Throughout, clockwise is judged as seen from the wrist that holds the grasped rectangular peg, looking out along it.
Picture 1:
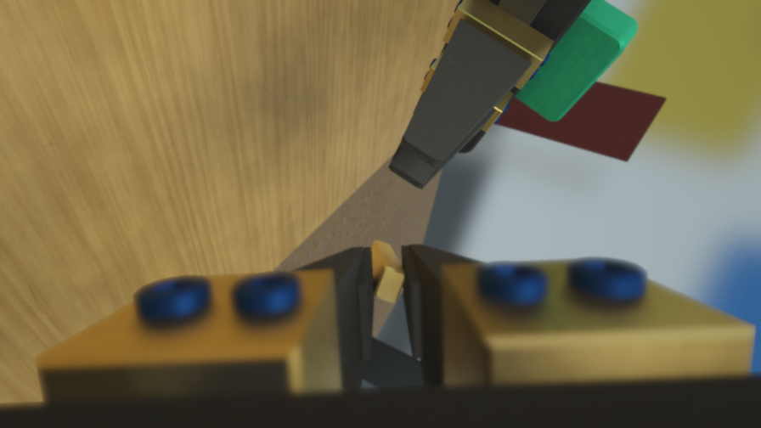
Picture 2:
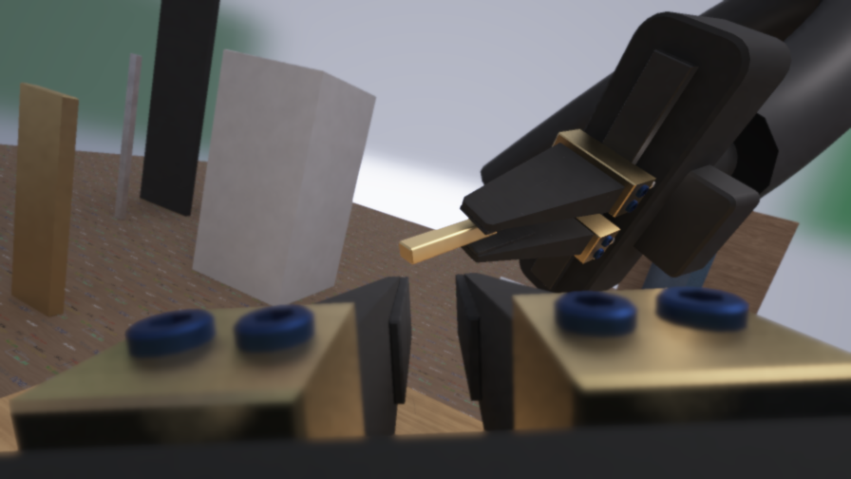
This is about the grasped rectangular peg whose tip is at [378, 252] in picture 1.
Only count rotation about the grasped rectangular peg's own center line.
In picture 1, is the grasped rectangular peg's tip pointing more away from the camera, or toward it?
Away
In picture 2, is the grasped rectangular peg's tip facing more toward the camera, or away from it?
Toward
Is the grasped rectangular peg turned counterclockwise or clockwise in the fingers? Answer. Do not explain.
Clockwise
